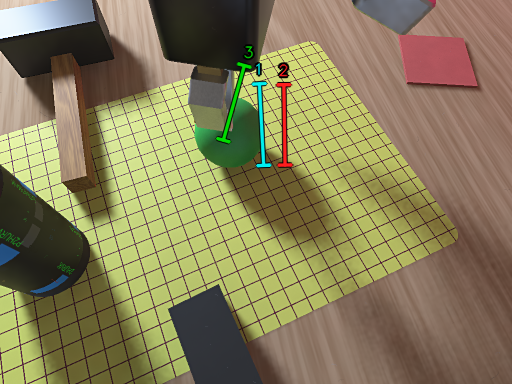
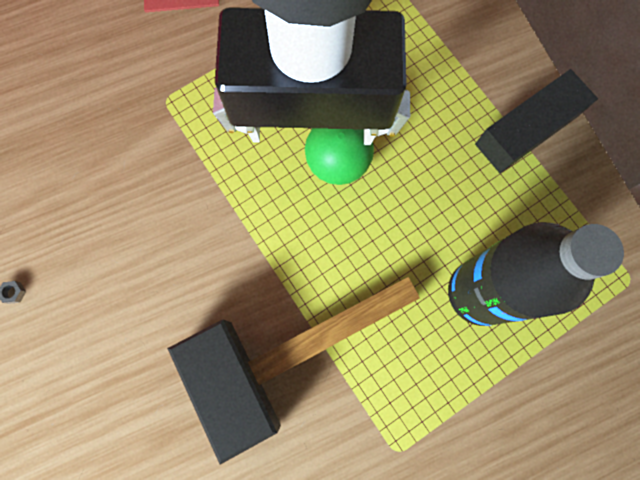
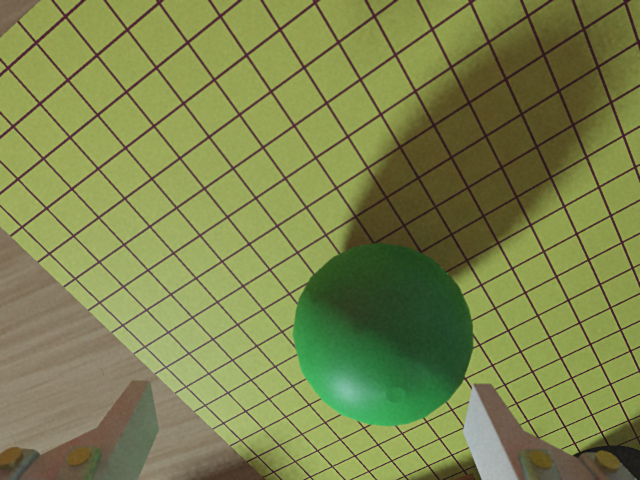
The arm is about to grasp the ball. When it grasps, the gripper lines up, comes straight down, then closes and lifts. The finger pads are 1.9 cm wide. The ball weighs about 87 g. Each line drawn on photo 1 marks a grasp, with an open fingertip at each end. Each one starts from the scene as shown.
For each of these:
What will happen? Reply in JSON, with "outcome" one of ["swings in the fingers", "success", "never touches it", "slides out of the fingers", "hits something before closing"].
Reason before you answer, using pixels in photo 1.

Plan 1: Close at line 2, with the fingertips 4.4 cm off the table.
Open fingertips: [285, 165] and [283, 84]
Way in: clear.
Between the pads: nothing. They close 1.0 cm to the side of it.
Answer: {"outcome": "never touches it"}

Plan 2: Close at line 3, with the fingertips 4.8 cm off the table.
Open fingertips: [223, 140] and [244, 65]
Way in: a finger hits the ball at [223, 134].
Answer: {"outcome": "hits something before closing"}
